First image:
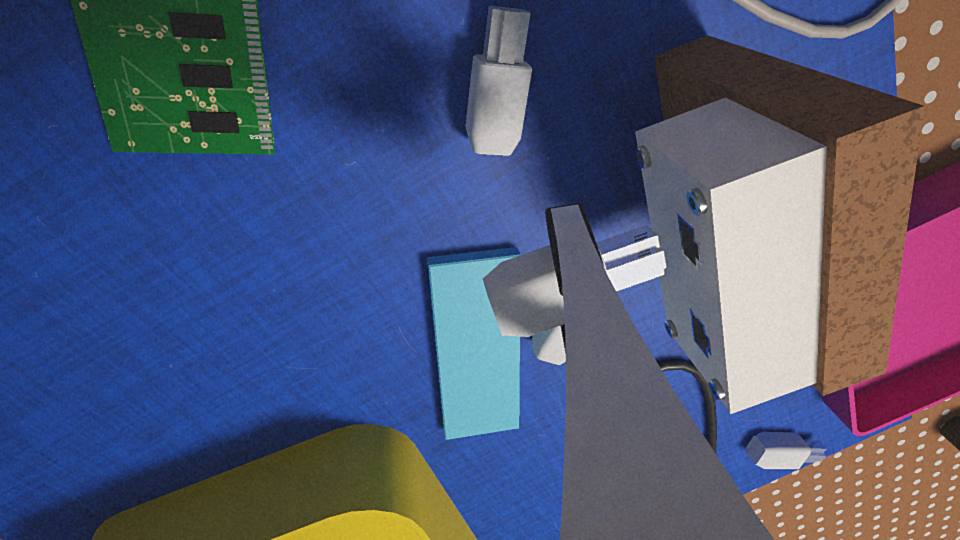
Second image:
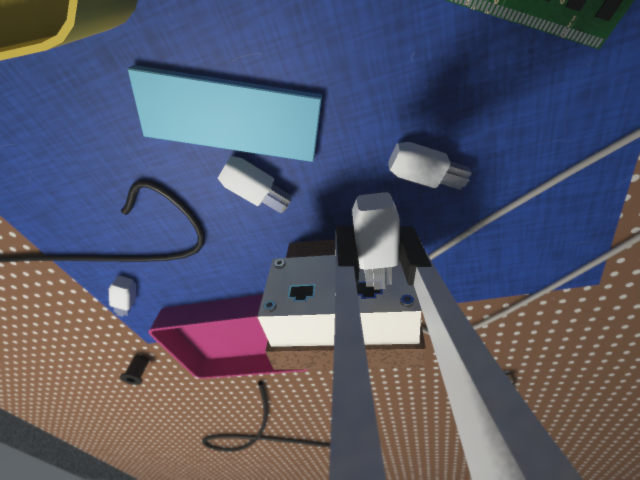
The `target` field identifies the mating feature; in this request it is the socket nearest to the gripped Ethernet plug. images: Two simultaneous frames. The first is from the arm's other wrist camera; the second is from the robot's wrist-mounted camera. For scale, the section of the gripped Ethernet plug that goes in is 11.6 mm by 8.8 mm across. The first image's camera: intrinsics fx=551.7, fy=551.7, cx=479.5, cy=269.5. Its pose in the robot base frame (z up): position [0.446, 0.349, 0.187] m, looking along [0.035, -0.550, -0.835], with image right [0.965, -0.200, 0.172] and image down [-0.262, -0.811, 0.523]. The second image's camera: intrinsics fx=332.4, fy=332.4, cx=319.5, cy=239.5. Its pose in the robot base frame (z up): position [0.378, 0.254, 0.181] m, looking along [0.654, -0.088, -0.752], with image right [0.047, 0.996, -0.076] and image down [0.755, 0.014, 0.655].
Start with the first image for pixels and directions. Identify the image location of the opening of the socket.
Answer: (687, 242)
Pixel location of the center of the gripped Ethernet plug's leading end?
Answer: (656, 249)
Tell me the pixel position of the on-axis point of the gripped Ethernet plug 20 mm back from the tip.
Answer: (581, 275)
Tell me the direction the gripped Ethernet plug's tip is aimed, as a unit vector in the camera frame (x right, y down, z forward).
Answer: [0.94, -0.33, -0.03]
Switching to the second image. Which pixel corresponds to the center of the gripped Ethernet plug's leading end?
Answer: (378, 280)
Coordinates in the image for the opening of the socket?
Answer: (368, 288)
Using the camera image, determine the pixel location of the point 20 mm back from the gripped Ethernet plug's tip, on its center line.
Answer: (376, 248)
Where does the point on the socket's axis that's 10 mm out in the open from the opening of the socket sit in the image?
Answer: (366, 274)
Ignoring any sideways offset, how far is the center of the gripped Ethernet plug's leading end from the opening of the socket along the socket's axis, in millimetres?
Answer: 10.4 mm
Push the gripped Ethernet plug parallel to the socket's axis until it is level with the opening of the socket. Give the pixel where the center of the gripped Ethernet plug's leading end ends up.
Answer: (379, 295)
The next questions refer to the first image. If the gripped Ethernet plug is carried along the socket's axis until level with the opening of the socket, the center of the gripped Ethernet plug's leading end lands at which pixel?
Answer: (694, 234)
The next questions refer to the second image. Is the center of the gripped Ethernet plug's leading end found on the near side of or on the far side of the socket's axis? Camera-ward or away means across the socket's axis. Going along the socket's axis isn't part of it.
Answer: Near side
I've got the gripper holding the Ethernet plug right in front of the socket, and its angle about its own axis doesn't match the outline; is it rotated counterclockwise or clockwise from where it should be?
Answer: It's rotated 4° counterclockwise from where it should be.
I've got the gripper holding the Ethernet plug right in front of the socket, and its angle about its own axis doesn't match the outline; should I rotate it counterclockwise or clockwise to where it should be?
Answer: Rotate it 4° clockwise.
